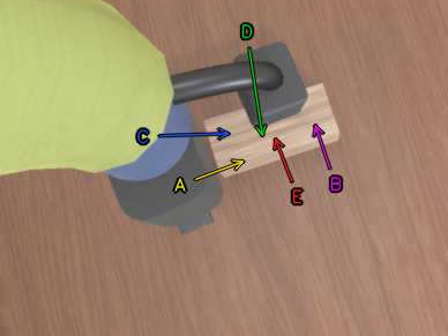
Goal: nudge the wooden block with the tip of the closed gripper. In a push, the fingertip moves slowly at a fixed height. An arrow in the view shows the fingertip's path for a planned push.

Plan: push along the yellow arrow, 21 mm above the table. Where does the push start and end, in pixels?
From (195, 179) to (242, 161)

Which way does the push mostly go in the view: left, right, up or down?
right

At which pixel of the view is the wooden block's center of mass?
(272, 131)

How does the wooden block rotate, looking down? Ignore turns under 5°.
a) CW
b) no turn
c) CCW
c
